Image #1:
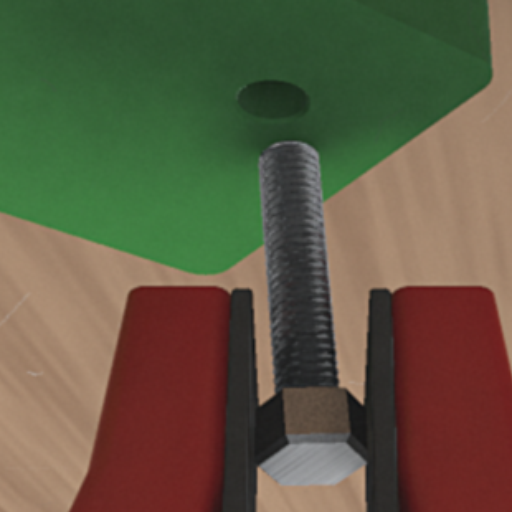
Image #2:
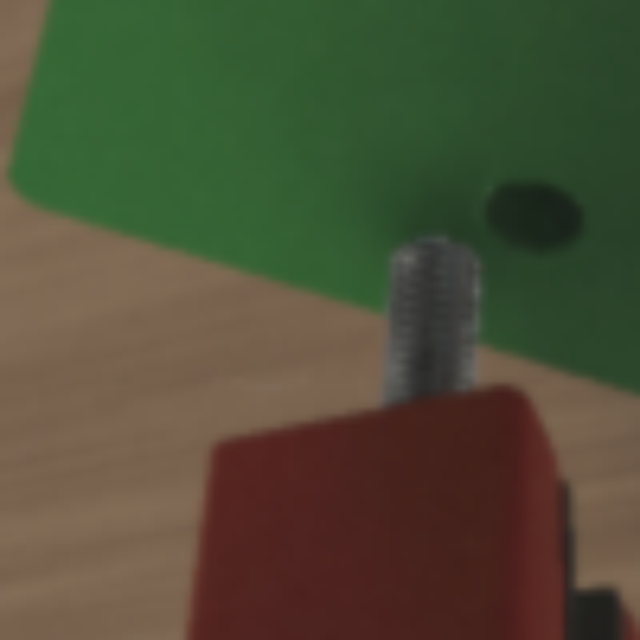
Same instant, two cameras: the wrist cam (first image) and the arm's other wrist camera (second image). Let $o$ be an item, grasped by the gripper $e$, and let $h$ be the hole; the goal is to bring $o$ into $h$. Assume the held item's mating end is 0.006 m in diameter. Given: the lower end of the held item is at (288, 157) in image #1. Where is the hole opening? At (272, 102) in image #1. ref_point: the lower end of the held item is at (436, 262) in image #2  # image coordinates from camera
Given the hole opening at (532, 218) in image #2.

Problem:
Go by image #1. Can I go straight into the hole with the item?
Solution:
No. Swing the item's tail end 4.1° left and 5.0° farther from the camera, pivoting on its tip. Shift the item 0.0016 m left and 0.0068 m closer to the camera. Then push it straight in.
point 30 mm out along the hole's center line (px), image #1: (267, 395)
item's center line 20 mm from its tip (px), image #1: (302, 333)
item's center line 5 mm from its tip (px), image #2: (432, 324)
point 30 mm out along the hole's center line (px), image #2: (465, 615)
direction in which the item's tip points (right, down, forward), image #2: [0.04, -0.86, 0.50]
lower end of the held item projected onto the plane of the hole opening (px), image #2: (440, 241)
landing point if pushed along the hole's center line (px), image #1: (288, 142)
